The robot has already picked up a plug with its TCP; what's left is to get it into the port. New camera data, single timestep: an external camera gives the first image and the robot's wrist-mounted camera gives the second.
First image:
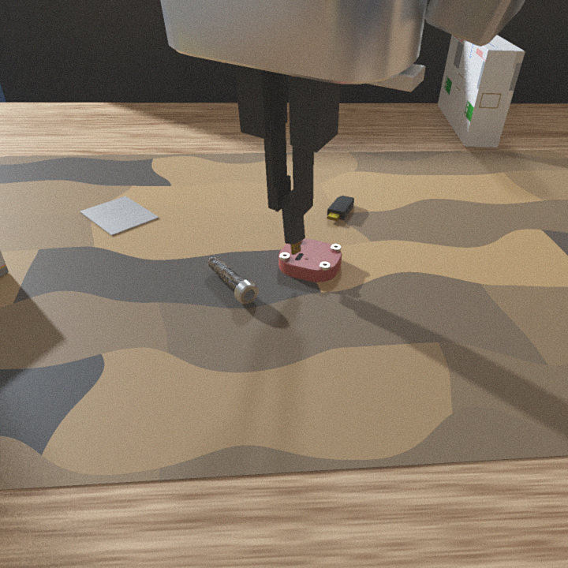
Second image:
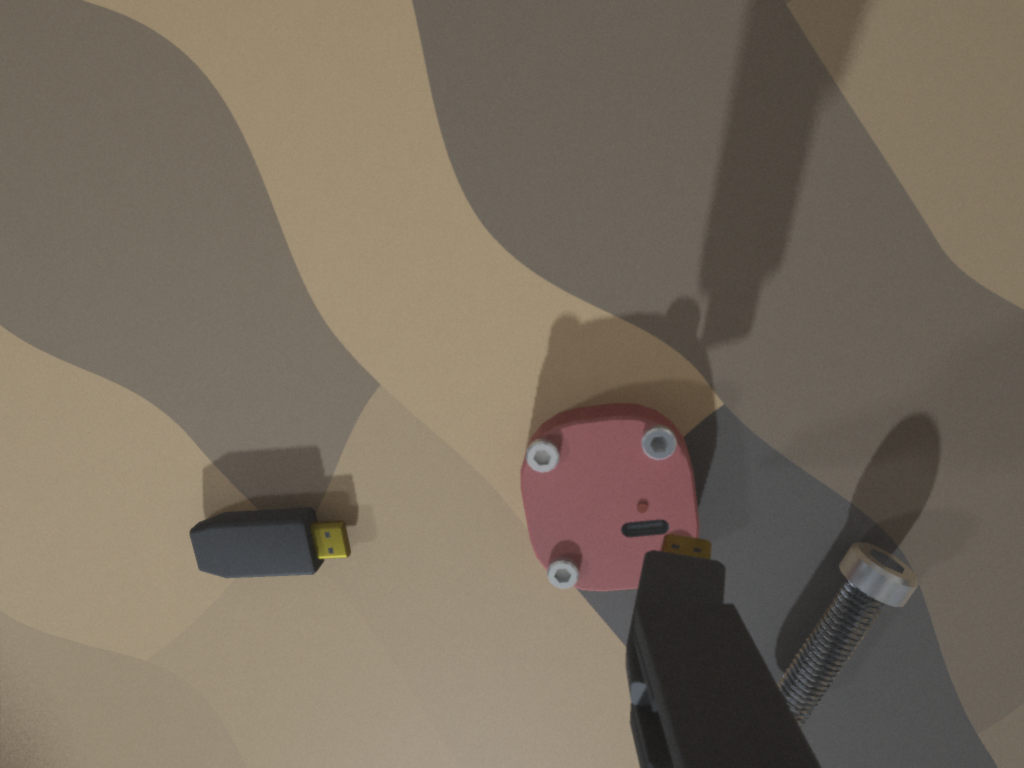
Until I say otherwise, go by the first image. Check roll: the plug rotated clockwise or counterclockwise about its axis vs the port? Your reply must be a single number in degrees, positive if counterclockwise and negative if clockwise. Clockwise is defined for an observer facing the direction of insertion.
-10
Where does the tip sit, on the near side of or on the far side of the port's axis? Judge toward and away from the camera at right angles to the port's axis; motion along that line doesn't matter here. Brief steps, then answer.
The first image: tip at [296, 252], port at [299, 256]
The second image: tip at [687, 541], port at [645, 528]
Let g be the gap along the axis, d the offset away from the first image's camera, and s the offset to the right in the first image
s ≈ -1.9 mm
In the first image it looks 2.2 mm out along the axis: 0.84 g + 0.54 d = 2.2
In the second image it looks 7.1 mm across the axis (right is positive): -0.93 d - 0.36 s = 7.1
Solving: g = 7.1 mm, d = -6.9 mm
So: near side
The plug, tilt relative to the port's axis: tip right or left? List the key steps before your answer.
Tip at [296, 252]
10 mm back along its center line: [294, 235]
If it were straight, that would be at [296, 237]
The difference has a component of 2.2 px left
At about 1.8 px/mm, that's 2.2 / 1.8 = 1.2 mm
Its back end leans asin(1.2 / 10) = 7° that way, so its tip points right
So: right
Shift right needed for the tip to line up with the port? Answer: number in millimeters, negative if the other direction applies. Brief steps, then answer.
Tip at [296, 252], port at [299, 256]
Gap along the axis ≈ 7.0 mm
Pushed straight in, it lands at [295, 263]
Its miss has a component of 3.3 px left
Scale that way ≈ 1.73 px/mm
Offset = 3.3 / 1.73 = 1.9 mm
So: 1.9
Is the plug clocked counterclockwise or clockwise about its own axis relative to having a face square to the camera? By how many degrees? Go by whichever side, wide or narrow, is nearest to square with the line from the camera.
Can't tell exactly from this view: probably between 36° clockwise and 5° clockwise. A closer look or another angle would help.
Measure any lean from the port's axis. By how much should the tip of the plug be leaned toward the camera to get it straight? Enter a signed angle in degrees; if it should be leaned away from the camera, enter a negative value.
-15°
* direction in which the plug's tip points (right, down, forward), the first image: [0.09, 0.93, 0.35]
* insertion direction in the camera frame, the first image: [-0.02, 0.81, 0.59]
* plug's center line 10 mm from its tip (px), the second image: [682, 581]
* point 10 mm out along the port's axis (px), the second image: [647, 555]
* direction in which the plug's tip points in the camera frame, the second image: [0.29, -0.49, 0.82]
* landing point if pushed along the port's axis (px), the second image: [683, 522]
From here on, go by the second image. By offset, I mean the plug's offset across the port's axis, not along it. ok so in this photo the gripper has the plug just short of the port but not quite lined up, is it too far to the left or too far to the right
too far to the right
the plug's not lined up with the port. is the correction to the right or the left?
to the left
